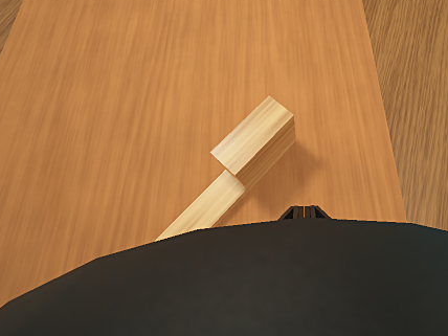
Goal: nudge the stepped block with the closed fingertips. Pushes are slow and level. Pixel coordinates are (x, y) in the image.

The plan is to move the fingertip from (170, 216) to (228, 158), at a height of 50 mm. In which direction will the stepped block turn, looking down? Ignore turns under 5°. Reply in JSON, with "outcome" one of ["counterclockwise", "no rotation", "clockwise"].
{"outcome": "no rotation"}
